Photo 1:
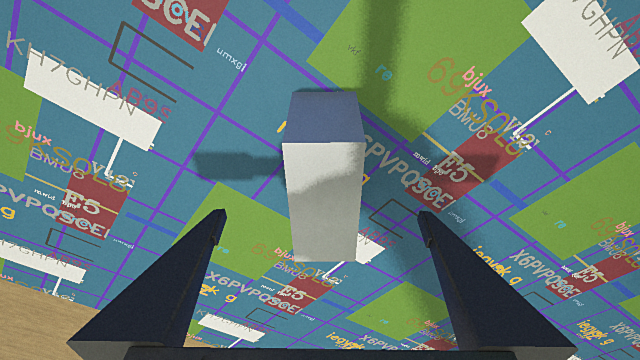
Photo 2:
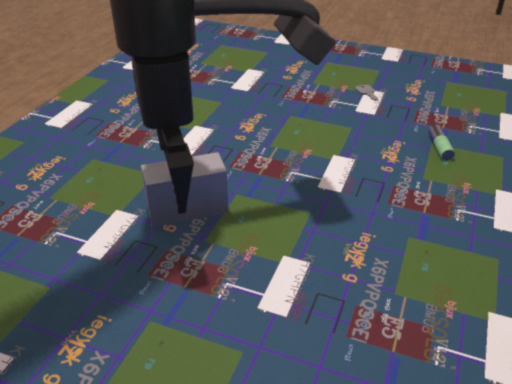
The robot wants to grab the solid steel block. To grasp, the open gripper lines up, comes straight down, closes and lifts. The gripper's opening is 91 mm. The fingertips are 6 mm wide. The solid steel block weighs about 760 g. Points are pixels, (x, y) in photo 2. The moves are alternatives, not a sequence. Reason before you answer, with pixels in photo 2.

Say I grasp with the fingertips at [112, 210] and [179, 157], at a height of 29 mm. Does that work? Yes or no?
Way in: clear.
The fingers overlap it by 17 mm from their tips.
They meet a corner or a slope.
That's too steep for friction to hold.
Answer: No

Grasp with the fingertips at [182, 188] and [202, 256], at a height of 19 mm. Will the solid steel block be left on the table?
Way in: a finger hits the solid steel block at [176, 162].
Answer: Yes.

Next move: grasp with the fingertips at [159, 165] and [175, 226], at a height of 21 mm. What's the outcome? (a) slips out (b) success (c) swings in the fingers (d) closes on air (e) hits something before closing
Way in: clear.
The fingers overlap it by 25 mm from their tips.
Width at the pads: 30 mm
Once gripped, the pads press on it head-on.
Weight: about 760 g
Center of mass: [185, 189], 17 mm horizontally from the middle of where it's gripped
The pads can hold that.
Answer: b
